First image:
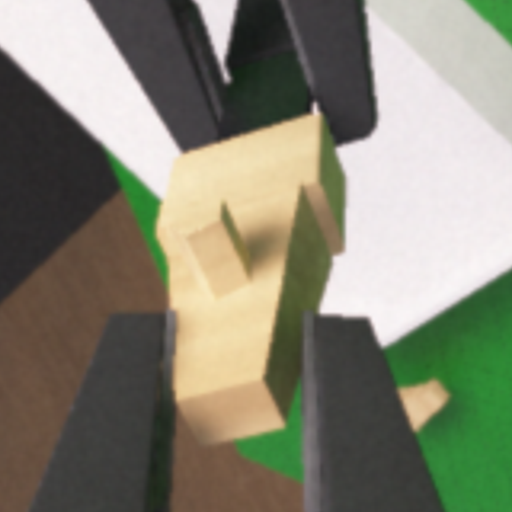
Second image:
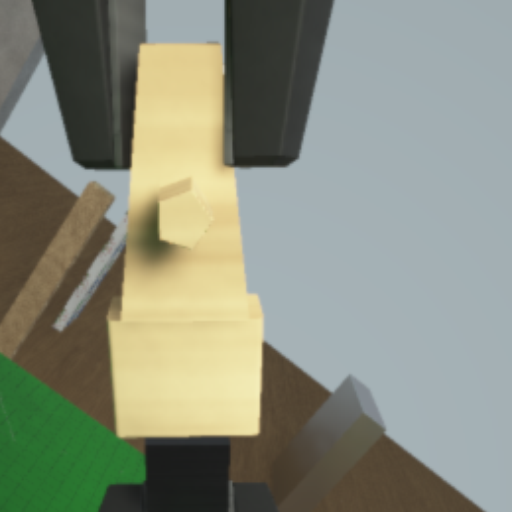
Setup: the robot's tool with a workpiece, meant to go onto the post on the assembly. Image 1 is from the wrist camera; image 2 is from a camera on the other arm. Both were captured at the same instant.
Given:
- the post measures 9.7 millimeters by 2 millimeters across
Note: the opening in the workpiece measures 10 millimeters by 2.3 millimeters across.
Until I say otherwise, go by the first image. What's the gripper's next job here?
It's lined up and straight, so guide it straight on.

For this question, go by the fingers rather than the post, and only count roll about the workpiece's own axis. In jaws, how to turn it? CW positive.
+22°

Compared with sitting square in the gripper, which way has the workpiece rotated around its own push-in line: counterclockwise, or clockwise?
It has rotated counterclockwise, by 22 degrees.

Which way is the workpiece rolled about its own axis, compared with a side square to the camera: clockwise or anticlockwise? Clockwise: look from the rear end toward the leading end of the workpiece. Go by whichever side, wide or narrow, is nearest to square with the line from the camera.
anticlockwise
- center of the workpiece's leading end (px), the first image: x=259, y=167
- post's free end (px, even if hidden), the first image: x=261, y=155
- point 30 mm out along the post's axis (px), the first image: x=236, y=339
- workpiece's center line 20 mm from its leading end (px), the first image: x=245, y=285
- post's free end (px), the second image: x=187, y=440
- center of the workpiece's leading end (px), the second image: x=187, y=421
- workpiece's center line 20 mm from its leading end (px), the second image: x=183, y=238
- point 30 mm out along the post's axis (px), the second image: x=184, y=153
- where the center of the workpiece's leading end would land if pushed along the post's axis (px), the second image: x=187, y=440
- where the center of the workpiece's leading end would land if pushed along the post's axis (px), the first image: x=261, y=155

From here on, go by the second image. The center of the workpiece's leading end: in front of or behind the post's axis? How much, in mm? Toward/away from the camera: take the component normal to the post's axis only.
0.0 mm
